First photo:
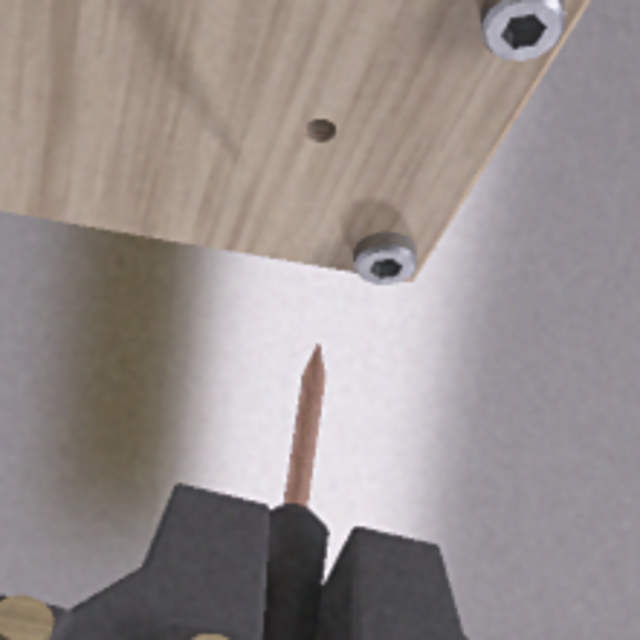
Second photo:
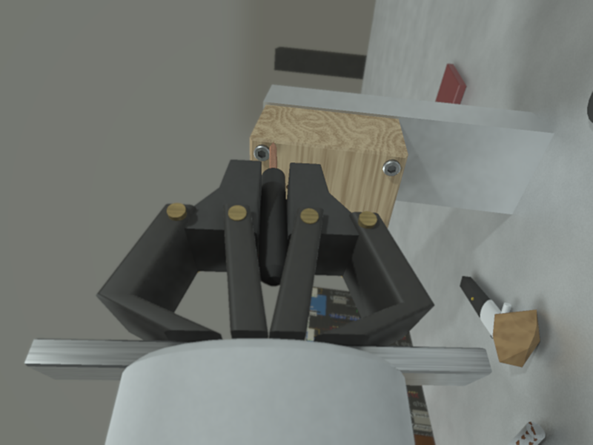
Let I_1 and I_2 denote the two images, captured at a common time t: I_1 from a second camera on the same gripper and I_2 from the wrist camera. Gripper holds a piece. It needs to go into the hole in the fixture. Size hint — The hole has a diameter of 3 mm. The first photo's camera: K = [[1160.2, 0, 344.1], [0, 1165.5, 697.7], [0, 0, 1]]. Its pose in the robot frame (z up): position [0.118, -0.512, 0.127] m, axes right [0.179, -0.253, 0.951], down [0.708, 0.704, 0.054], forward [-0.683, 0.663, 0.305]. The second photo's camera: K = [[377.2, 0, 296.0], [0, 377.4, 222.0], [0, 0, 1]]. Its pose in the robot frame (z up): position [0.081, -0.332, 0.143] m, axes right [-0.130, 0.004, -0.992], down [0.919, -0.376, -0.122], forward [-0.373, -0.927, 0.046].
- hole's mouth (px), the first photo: (320, 130)
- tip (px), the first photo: (318, 344)
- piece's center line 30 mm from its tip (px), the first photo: (283, 587)
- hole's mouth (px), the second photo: (289, 187)
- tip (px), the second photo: (273, 142)
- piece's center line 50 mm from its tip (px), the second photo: (273, 232)
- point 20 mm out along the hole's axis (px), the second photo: (283, 214)
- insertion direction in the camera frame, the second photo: [0.11, -0.60, 0.79]
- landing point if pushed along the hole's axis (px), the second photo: (276, 134)
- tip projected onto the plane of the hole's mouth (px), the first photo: (317, 287)
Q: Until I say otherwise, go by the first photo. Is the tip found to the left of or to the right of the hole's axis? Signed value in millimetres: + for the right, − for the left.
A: -0.7
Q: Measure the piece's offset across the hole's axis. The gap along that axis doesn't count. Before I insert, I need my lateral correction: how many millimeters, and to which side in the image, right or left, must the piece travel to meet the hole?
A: 0.7 mm, right
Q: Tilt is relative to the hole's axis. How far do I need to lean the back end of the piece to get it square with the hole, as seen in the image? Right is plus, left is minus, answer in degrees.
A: 8°
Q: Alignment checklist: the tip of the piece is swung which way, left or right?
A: right
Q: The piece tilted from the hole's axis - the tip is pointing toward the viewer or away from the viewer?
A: away
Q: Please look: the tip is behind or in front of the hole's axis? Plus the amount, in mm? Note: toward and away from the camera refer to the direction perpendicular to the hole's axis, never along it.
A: behind, 24.4 mm
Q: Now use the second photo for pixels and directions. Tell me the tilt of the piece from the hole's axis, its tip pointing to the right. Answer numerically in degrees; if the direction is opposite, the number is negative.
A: -10
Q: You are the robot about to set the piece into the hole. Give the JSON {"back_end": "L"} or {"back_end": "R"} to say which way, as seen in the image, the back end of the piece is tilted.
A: {"back_end": "R"}
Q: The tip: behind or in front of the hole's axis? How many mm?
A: in front, 21.6 mm
